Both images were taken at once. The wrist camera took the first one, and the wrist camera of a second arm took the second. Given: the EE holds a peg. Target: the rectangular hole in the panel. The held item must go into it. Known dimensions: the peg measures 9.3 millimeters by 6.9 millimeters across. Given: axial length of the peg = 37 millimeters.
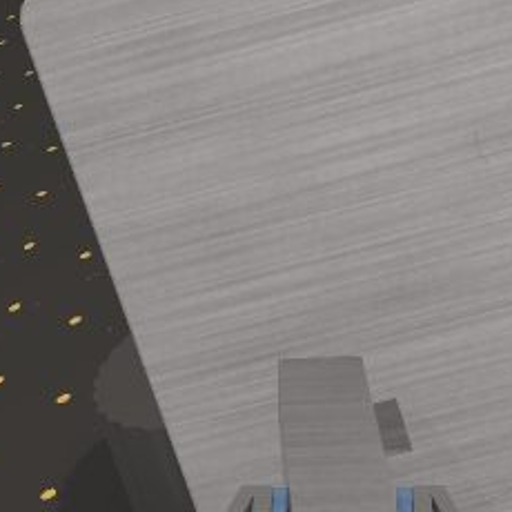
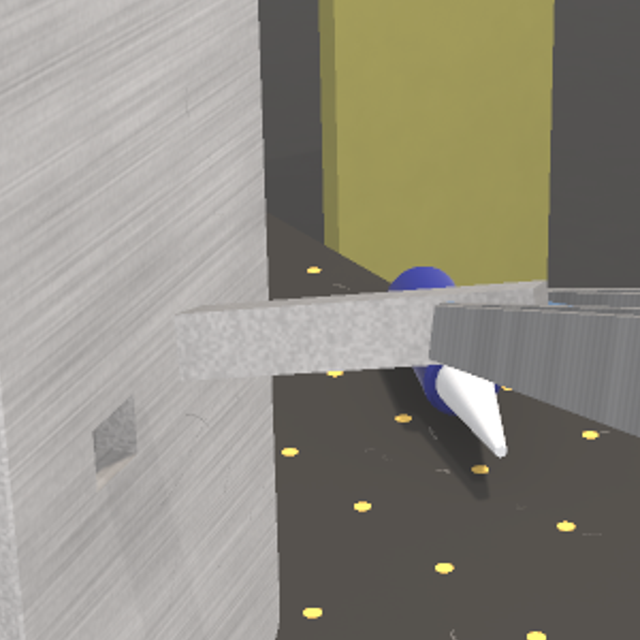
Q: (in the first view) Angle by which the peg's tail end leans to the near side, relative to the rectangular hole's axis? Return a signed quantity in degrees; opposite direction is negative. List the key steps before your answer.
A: Tip at (320, 387)
20 mm back along its center line: (332, 470)
If it were straight, that would be at (313, 504)
The difference has a component of 32.1 px to the near side
At about 8.88 px/mm, that's 32.1 / 8.88 = 3.6 mm
Its tail end leans asin(3.6 / 20) = 10° that way, so its tip points to the far side
Final answer: 10
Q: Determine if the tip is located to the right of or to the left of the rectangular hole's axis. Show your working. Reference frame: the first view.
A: Tip at (320, 387), rectangular hole at (364, 434)
Gap along the axis ≈ 10.3 mm
Pushed straight in, it lands at (323, 337)
Its miss has a component of 44.8 px left
Scale that way ≈ 8.43 px/mm
Offset = 44.8 / 8.43 = 5.3 mm
Final answer: left
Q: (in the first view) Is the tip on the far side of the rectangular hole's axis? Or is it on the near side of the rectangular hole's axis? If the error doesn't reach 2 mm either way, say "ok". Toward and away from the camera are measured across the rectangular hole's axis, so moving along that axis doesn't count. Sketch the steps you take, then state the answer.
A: The first view: tip at (320, 387), rectangular hole at (364, 434)
The second view: tip at (191, 342), rectangular hole at (115, 442)
Let g be the gap along the axis, d the offset away from the first view's camera, and s the offset to the right in the first view
s ≈ -5.3 mm
In the first view it looks -4.8 mm out along the axis: 0.57 g + 0.82 d + 0.02 s = -4.8
In the second view it looks 6.1 mm out along the axis: 0.91 g + 0.08 d + 0.41 s = 6.1
Solving: g = 10.2 mm, d = -12.8 mm
Final answer: near side
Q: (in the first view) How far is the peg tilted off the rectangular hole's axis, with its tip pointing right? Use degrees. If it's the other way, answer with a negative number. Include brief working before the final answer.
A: Tip at (320, 387)
20 mm back along its center line: (332, 470)
If it were straight, that would be at (313, 504)
The difference has a component of 18.7 px right
At about 10.2 px/mm, that's 18.7 / 10.2 = 1.8 mm
Its tail end leans asin(1.8 / 20) = 5° that way, so its tip points left
Final answer: -5
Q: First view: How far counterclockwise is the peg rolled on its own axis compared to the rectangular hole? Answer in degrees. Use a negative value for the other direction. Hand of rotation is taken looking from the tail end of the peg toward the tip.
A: -16
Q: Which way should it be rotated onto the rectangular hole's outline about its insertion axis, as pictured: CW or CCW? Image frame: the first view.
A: CCW
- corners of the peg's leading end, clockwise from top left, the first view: (277, 359), (361, 355), (361, 415), (278, 419)
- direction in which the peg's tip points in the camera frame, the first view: [-0.09, -0.07, 0.99]
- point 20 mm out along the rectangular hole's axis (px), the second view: (285, 468)
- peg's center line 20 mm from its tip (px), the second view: (377, 329)
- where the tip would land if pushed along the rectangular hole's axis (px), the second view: (102, 330)
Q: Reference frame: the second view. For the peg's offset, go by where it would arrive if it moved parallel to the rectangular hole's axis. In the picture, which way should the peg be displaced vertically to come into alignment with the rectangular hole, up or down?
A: Down
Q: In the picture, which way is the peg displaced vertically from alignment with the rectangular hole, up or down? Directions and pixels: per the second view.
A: Up
